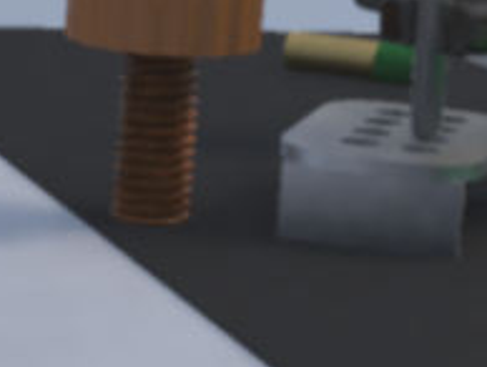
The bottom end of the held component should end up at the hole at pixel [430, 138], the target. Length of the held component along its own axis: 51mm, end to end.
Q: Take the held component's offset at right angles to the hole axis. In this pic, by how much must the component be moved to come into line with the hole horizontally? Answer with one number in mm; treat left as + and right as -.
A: -1.5 mm
